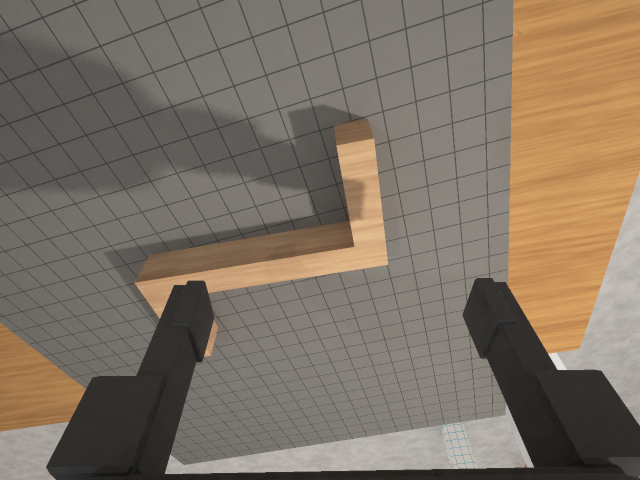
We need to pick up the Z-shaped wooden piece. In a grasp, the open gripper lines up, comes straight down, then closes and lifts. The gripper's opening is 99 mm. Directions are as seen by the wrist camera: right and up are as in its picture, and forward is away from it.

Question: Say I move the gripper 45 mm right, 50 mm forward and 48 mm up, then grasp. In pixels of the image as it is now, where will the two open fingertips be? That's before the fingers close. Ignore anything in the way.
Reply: [325, 191] and [514, 191]

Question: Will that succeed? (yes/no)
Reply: yes
